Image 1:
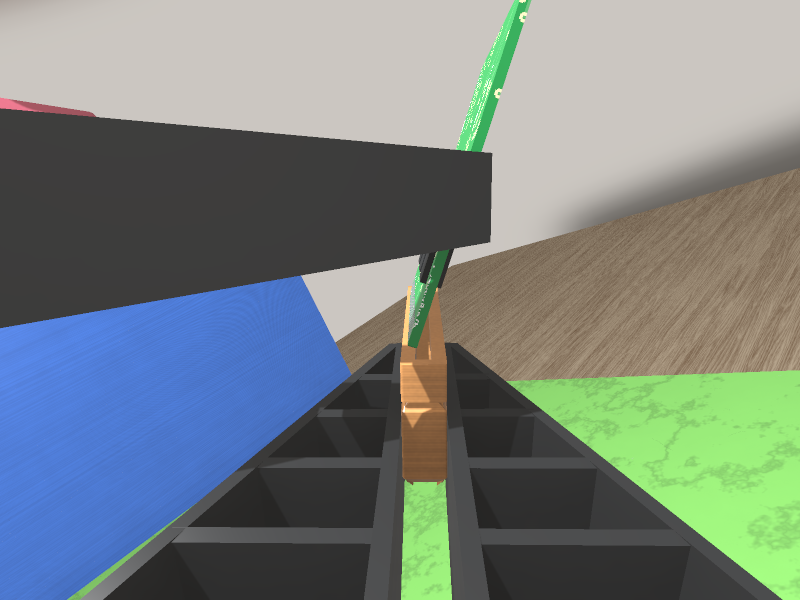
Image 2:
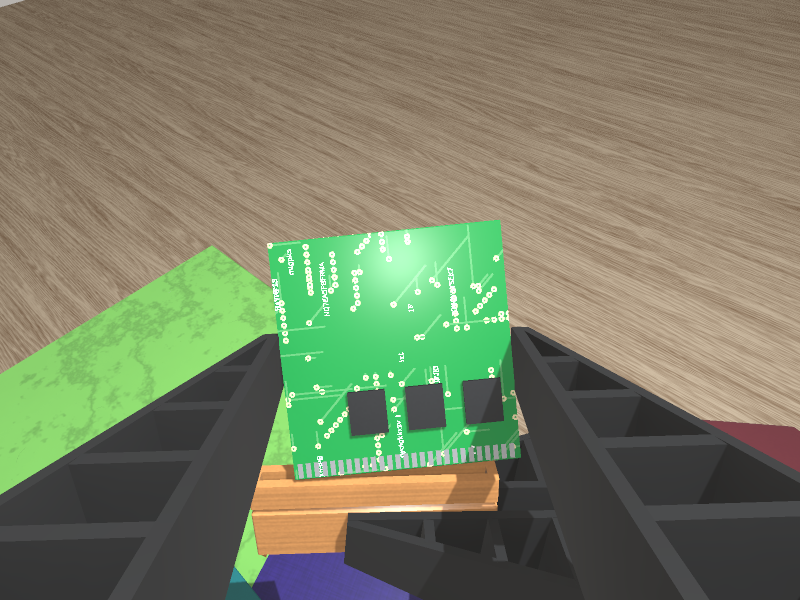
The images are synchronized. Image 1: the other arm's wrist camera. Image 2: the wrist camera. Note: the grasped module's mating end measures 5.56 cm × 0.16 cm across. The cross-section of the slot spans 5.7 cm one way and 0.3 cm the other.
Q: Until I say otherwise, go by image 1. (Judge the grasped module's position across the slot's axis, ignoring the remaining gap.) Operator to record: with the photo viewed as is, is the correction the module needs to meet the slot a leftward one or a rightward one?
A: Rightward
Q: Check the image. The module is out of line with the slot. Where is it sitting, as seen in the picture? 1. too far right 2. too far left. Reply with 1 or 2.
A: 2
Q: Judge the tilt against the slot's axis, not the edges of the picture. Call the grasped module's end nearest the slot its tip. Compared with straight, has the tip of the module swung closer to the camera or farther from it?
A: closer
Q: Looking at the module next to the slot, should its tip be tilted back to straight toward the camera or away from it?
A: Its tip should be tilted back away from the camera.
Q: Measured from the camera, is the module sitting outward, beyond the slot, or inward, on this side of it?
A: Inward
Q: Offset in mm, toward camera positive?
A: 8.6 mm
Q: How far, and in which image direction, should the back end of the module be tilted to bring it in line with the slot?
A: 18.5° to the left
